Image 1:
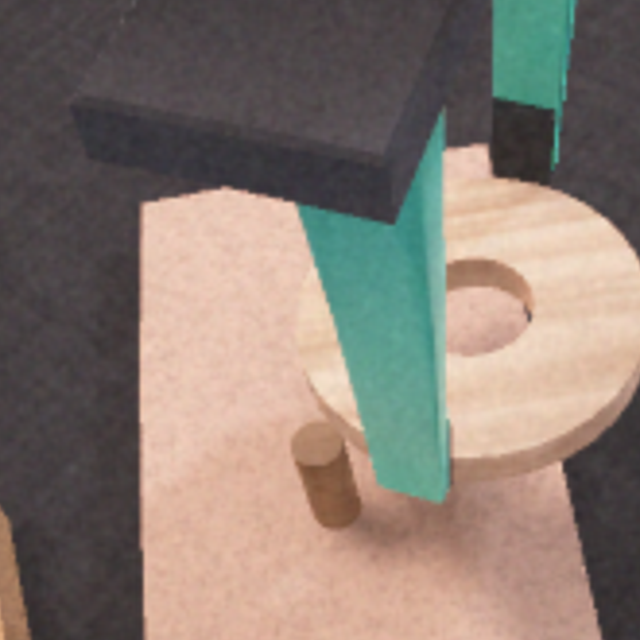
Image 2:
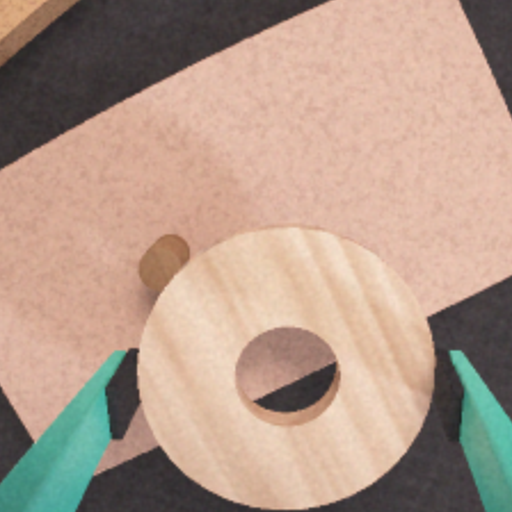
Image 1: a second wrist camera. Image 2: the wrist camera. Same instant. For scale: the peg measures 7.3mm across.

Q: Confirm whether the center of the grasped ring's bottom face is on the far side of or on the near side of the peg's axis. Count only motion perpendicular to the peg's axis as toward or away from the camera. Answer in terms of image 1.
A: Far side
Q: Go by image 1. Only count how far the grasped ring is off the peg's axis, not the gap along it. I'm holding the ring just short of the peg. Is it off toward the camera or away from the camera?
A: It's off away from the camera.
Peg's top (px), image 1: (317, 443)
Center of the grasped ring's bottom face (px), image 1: (474, 333)
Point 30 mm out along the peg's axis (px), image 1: (274, 301)
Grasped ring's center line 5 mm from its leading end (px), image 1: (472, 311)
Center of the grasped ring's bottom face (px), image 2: (286, 365)
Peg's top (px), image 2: (159, 269)
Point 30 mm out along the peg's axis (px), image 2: (131, 311)
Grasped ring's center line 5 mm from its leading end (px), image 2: (287, 375)
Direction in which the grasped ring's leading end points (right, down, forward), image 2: [-0.07, -0.25, 0.97]
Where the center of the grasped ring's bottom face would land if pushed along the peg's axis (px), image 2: (285, 360)
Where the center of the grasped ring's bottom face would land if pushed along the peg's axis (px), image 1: (476, 346)
